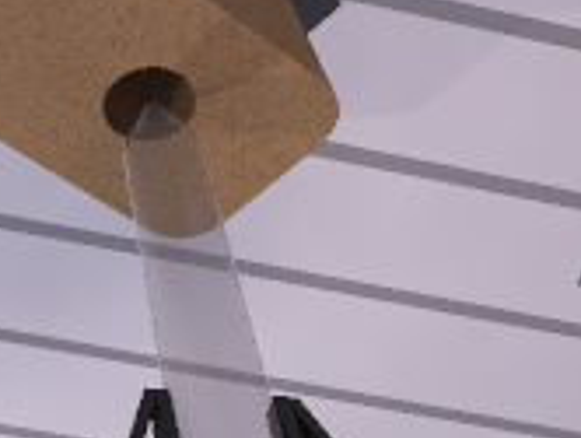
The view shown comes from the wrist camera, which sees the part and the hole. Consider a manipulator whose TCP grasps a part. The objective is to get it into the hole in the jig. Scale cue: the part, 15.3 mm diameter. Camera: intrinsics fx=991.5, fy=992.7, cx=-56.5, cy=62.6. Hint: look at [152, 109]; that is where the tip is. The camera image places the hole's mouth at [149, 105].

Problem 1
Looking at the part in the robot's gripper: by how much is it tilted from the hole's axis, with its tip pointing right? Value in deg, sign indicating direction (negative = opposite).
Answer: 0
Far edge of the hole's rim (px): [156, 139]
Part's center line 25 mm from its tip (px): [171, 190]
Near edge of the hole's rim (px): [140, 68]
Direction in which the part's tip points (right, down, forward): [0.04, -0.57, 0.82]
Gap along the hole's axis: 0.0002 m
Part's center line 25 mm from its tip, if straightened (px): [170, 190]
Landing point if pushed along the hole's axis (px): [152, 109]
